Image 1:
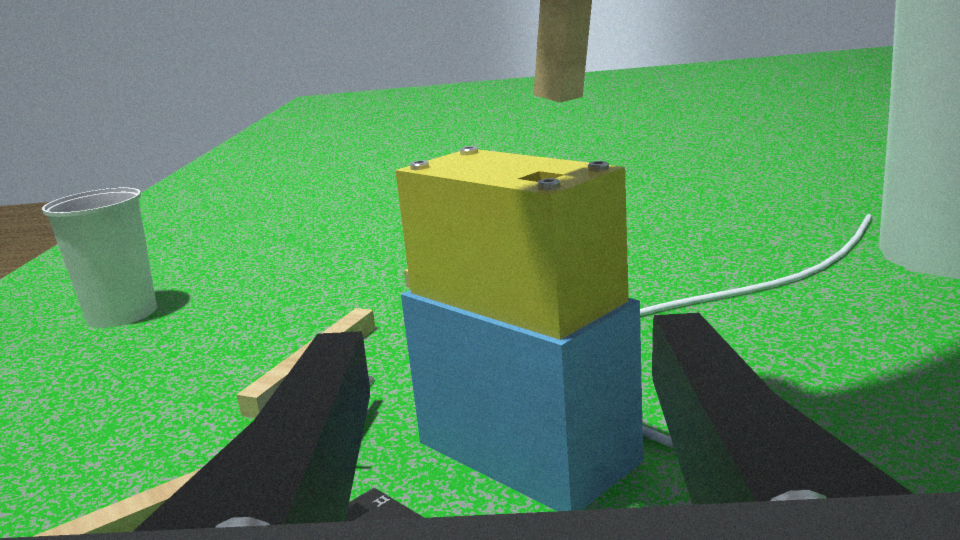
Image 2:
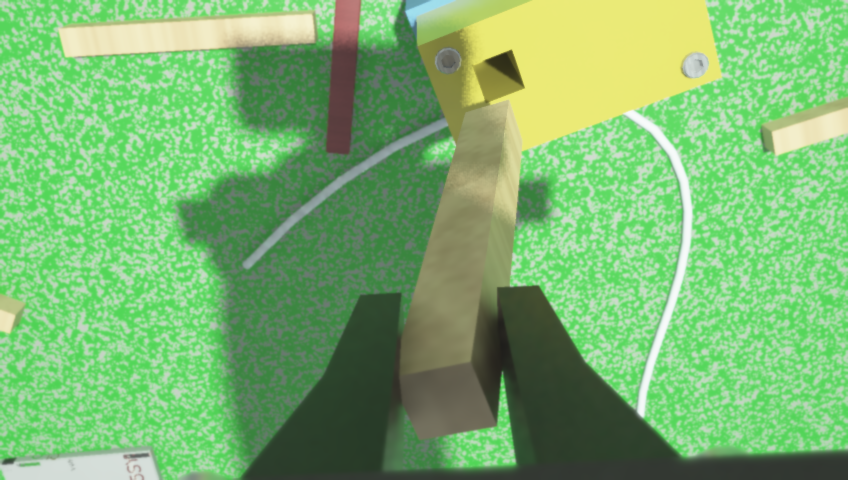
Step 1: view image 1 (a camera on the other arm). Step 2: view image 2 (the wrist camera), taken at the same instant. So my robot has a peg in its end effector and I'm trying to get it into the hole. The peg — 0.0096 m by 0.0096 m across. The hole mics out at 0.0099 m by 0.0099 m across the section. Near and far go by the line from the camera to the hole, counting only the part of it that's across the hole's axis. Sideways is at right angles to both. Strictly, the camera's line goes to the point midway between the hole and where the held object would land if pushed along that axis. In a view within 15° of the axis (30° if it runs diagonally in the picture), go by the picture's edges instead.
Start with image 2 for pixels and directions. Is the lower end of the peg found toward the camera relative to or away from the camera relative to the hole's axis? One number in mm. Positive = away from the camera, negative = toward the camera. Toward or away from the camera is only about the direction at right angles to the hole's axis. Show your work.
Image 2: tip at (494, 126), hole at (498, 76)
Image 1: tip at (558, 96), hole at (541, 176)
Let g be the gap along the axis, d the offset away from image 2's camera, and s the offset to the right in image 2
s ≈ -4.8 mm
In image 2 it looks 9.1 mm out along the axis: 0.25 g + 0.97 d + 0.05 s = 9.1
In image 1 it looks 21.7 mm out along the axis: 0.97 g + 0.18 d + 0.16 s = 21.7
Solving: g = 22.4 mm, d = 3.8 mm
=> 3.8
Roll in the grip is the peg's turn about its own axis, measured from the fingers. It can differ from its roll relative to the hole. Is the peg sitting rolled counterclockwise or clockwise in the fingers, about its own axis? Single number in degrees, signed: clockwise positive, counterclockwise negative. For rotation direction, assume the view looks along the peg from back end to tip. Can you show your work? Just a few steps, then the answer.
Across its tip, its midline runs from (472, 132) to (516, 120)
Square in the fingers, that would run from (471, 126) to (517, 126)
So it's rolled about 17° counterclockwise
=> -17
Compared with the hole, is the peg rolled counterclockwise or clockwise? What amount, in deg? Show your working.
Across its tip, its midline runs from (472, 132) to (516, 120)
Matched to the hole, that would run from (472, 133) to (515, 119)
So it's rolled about 1° clockwise
=> Clockwise, 1 deg
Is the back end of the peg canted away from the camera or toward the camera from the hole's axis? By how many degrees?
0 deg
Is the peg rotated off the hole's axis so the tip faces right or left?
Right
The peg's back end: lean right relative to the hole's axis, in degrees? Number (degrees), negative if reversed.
-10
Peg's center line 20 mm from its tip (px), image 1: (564, 21)
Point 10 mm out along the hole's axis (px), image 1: (538, 142)
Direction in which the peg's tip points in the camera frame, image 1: [-0.04, 0.89, 0.45]
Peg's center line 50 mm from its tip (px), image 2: (473, 242)
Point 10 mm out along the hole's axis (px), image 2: (503, 87)
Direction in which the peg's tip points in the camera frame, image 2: [0.14, -0.49, 0.86]
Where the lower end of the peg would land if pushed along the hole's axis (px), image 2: (485, 98)
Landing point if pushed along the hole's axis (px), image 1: (562, 175)
